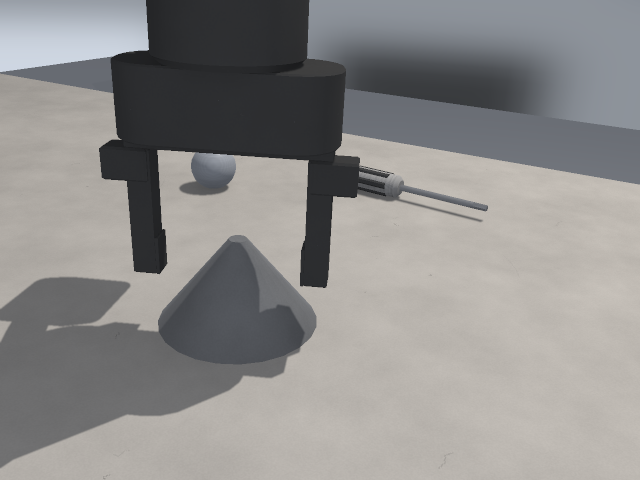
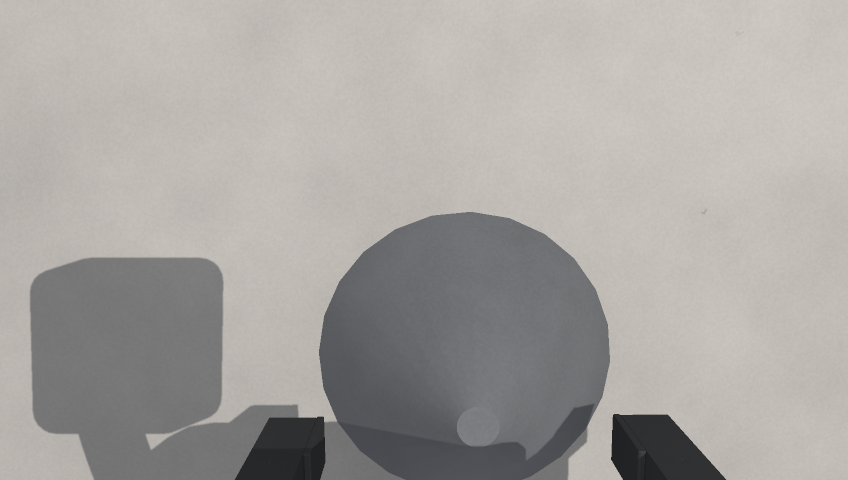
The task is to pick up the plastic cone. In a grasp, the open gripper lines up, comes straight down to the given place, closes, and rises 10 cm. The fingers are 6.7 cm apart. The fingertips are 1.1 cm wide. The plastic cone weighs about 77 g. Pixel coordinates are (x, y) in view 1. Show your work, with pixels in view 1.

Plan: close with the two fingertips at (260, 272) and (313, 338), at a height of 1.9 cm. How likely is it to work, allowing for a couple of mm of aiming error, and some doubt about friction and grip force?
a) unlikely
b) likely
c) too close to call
Way in: a finger hits the plastic cone at (250, 252).
Answer: a
